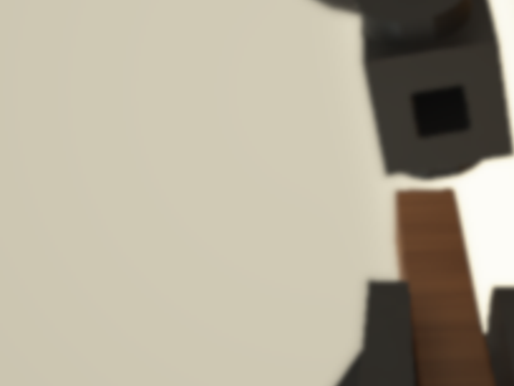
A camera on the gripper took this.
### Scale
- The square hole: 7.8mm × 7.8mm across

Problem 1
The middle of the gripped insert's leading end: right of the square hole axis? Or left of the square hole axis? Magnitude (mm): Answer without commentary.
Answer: left, 4 mm

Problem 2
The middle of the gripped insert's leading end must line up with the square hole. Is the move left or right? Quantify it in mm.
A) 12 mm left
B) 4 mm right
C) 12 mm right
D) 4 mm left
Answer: B

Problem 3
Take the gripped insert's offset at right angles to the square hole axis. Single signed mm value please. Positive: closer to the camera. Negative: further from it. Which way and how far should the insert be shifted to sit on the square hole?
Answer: -4

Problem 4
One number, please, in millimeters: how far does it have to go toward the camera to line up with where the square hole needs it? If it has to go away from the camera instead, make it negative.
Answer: -4 mm

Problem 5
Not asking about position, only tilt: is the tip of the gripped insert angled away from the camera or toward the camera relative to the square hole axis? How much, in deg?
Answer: away, 1°

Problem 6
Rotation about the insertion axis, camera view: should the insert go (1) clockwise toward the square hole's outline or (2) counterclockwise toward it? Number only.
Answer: 2

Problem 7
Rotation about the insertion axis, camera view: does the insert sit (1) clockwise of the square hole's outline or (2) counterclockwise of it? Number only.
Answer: 1

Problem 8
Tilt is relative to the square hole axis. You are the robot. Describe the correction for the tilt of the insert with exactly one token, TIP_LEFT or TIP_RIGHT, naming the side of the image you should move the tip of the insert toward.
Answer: TIP_RIGHT

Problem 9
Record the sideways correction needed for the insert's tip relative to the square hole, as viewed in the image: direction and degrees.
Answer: Right, 2°

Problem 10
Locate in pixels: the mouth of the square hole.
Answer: (440, 112)

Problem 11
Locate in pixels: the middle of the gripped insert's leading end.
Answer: (424, 211)

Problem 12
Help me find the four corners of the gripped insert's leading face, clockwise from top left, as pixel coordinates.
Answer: (397, 190), (451, 188), (450, 232), (398, 234)

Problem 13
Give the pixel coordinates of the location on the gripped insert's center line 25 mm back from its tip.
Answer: (445, 349)

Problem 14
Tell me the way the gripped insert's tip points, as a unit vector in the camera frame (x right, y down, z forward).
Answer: [-0.02, -0.47, 0.88]

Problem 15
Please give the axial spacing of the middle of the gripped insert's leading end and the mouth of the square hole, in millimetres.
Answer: 30 mm

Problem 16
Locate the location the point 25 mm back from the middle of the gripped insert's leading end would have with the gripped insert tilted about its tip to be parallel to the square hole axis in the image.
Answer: (438, 353)

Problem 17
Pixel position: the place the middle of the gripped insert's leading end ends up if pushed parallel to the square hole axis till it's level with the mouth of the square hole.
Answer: (412, 89)
